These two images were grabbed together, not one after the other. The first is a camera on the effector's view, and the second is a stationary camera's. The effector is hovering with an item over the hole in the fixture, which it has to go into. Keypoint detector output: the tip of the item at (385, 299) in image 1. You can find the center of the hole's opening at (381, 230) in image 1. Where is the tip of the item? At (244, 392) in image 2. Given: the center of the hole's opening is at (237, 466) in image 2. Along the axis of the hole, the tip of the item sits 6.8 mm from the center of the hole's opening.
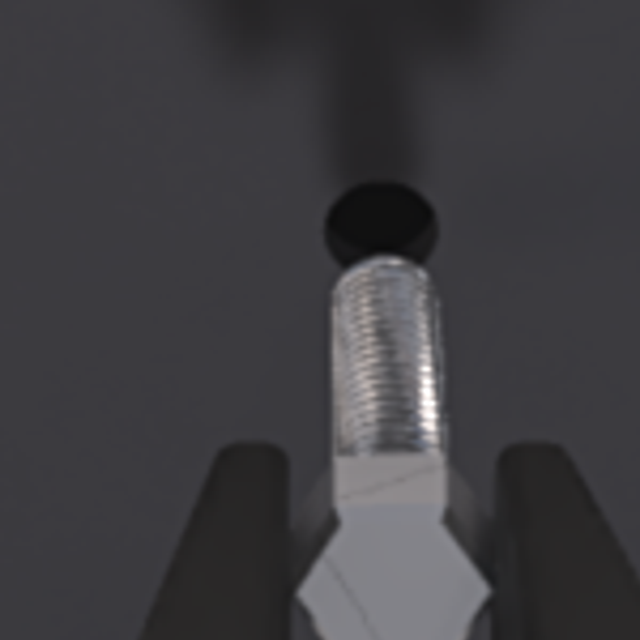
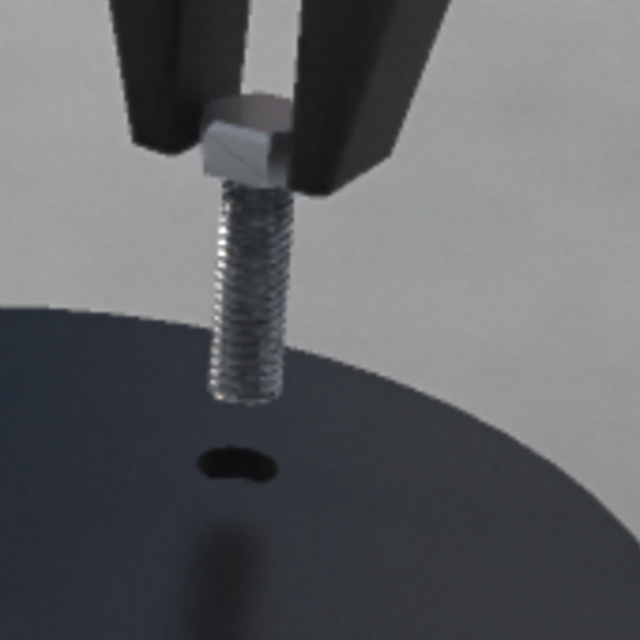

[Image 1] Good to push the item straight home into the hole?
Yes. It's lined up and straight, so slide it straight in.
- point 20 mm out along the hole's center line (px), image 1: (396, 447)
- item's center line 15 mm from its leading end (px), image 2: (256, 221)
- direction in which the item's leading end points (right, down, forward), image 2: [-0.05, 0.92, 0.38]
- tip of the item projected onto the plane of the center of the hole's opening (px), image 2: (237, 466)
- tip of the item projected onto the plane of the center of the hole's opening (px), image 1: (380, 231)
